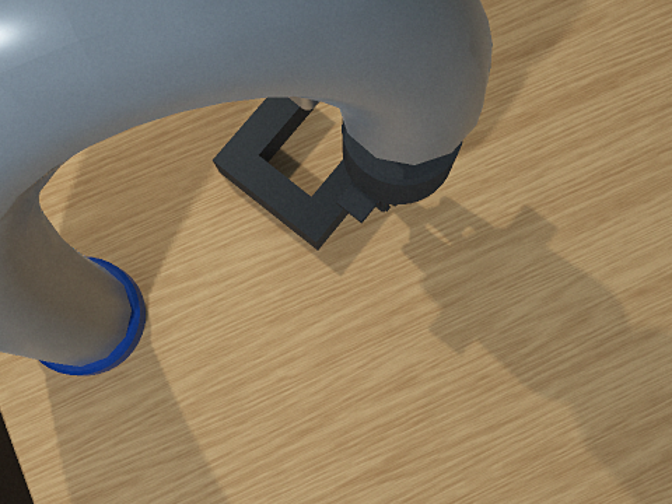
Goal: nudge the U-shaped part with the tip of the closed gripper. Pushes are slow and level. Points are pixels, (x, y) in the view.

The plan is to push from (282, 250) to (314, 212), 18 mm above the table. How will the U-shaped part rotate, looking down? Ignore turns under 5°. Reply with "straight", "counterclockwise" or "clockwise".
counterclockwise
